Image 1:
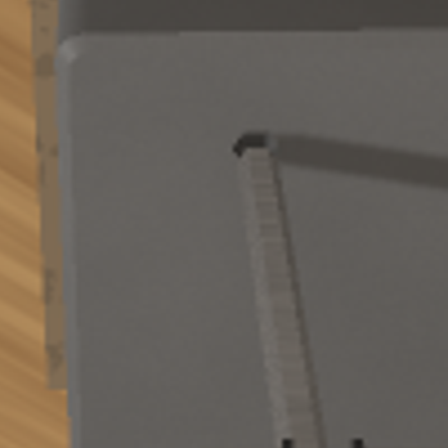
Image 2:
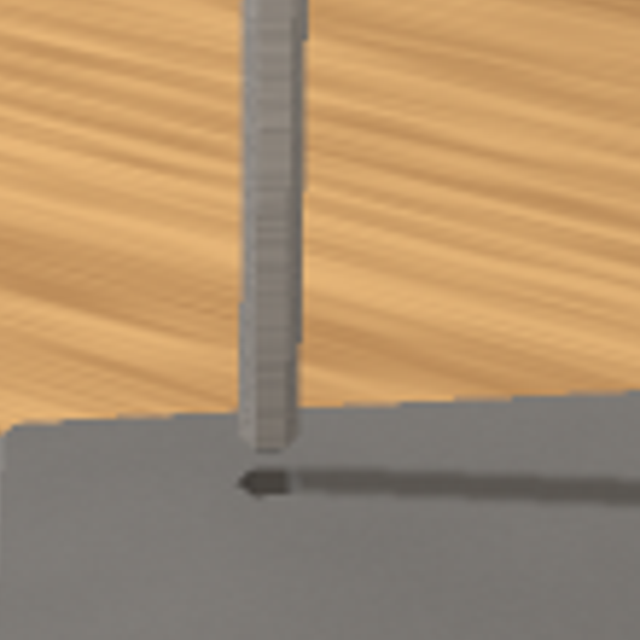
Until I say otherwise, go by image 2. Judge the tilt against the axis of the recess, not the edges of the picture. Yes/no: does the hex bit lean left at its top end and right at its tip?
no

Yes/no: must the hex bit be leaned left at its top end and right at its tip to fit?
yes
